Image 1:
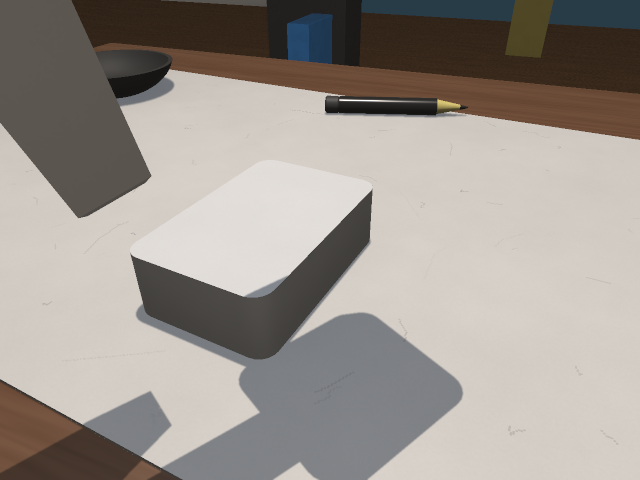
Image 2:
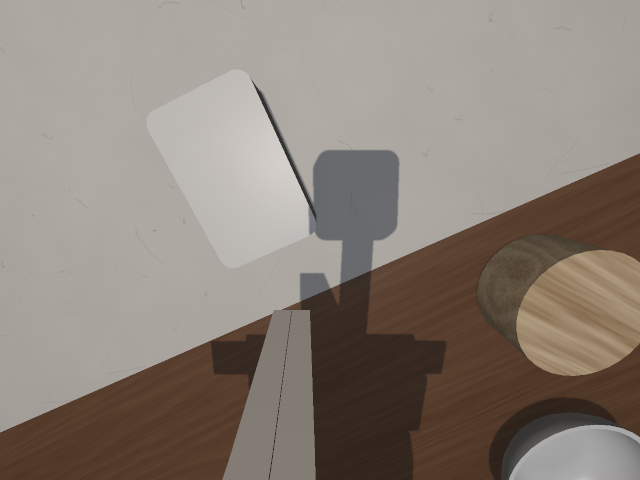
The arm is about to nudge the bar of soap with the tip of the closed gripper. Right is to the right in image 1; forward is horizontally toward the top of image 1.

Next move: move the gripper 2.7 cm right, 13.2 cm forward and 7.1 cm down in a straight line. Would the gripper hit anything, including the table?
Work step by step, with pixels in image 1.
Path of the gripper's tip: (108, 190) to (285, 194)
Height above the table: 6.3 cm to -0.8 cm
After 8.1 cm, a finger hits the bar of soap at (222, 202).
Answer: Yes
